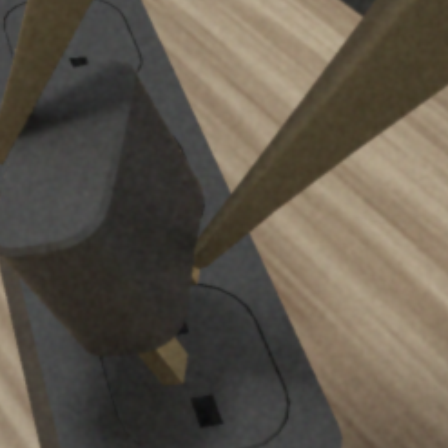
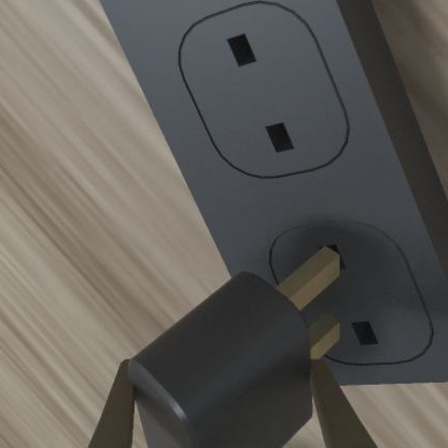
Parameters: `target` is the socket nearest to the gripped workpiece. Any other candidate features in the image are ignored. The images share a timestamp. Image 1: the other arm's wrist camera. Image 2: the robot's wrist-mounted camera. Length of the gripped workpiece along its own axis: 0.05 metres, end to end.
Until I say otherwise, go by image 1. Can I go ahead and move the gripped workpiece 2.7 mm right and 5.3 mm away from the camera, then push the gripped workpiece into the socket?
Not yet. That move goes the wrong way. Swing the gripped workpiece's tail end 28° right and 11° away from the camera, pivoting on its tip. Twist it 25° counterclockwise, as seen from its tail end. Shift the gripped workpiece 2.7 mm right and 5.3 mm towards the camera. Then push it straight in.
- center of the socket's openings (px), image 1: [189, 364]
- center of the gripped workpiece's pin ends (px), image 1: [183, 321]
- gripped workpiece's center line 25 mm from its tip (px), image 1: [129, 244]
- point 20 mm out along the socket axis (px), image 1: [204, 295]
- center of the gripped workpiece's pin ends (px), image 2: [333, 292]
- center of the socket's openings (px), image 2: [348, 296]
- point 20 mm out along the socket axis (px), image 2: [332, 358]
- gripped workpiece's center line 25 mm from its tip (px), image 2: [257, 362]
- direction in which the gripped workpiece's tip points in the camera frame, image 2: [0.76, -0.42, 0.49]
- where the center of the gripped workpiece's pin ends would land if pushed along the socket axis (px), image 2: [338, 275]
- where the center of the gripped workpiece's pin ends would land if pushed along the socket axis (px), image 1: [180, 341]
